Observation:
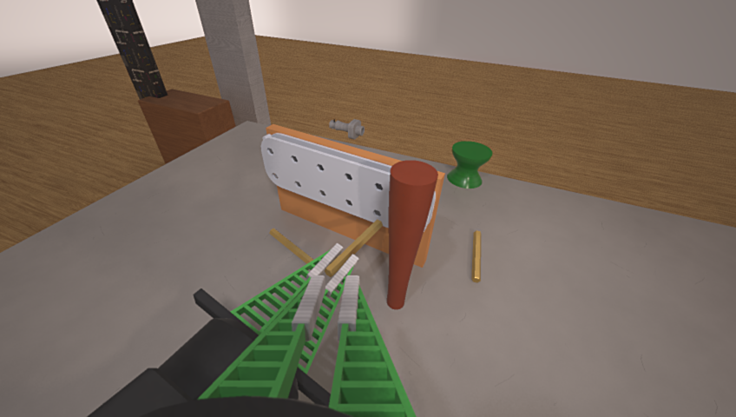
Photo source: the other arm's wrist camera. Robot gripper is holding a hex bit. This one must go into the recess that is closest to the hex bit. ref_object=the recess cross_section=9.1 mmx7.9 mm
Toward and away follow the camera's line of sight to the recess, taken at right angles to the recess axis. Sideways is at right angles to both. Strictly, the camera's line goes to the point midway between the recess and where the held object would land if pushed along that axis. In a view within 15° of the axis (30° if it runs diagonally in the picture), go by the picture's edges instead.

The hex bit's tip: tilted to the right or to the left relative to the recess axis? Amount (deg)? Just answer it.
Right, 5.2°
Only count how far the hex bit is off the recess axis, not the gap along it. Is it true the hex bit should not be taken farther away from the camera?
No
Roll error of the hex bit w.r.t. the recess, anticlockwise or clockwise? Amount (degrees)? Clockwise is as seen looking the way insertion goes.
Hard to tell from this view: somewhere between 7.0° clockwise and 29.0° anticlockwise. I'd look again from closer, or from another side.
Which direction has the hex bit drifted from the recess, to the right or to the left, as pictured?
It has drifted to the right.
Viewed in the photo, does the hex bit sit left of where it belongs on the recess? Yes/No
No
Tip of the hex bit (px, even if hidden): [379, 223]
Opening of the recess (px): [376, 213]
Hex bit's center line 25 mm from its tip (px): [363, 238]
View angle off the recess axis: 45.6°
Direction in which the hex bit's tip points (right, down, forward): [0.55, -0.48, 0.68]
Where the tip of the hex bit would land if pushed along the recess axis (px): [384, 215]
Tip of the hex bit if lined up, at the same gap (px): [370, 220]
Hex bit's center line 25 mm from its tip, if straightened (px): [365, 240]
